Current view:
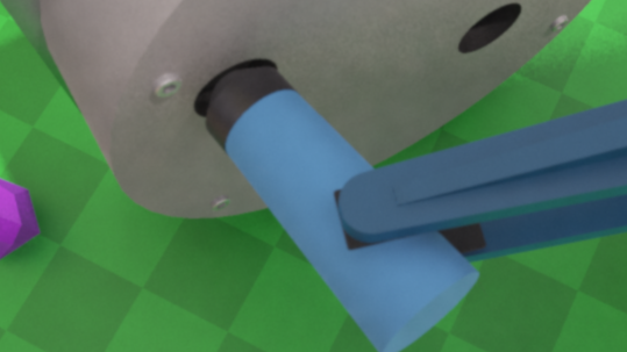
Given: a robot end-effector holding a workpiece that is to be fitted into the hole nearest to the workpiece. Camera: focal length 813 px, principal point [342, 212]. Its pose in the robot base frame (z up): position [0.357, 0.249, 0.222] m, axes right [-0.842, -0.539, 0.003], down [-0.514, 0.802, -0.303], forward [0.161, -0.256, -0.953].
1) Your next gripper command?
Tilt the workpiece's back end 10° to the left and 4° away from the viewer, pivoting on its tip. Shift the workpiece 0.7 mm to the right and 7.7 mm away from the viewer. Then guide it straight in.
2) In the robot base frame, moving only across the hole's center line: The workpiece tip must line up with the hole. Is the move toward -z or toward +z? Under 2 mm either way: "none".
-z
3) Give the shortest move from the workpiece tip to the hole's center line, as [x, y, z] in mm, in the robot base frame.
[-0.8, -1.5, -7.5]
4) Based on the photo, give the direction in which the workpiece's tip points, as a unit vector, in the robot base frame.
[0.94, -0.32, -0.09]
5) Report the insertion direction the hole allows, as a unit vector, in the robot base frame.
[0.89, -0.46, 0.00]
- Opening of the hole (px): [236, 89]
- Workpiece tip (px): [230, 86]
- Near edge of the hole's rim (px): [225, 69]
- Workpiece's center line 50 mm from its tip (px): [416, 298]
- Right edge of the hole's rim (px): [276, 65]
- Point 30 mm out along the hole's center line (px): [315, 223]
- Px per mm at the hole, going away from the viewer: 2.4
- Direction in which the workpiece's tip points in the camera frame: [-0.63, -0.71, 0.32]
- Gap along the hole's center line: 2.8 mm
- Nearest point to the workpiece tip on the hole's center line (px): [243, 101]
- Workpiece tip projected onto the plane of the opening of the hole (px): [222, 74]
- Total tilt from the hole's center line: 10°
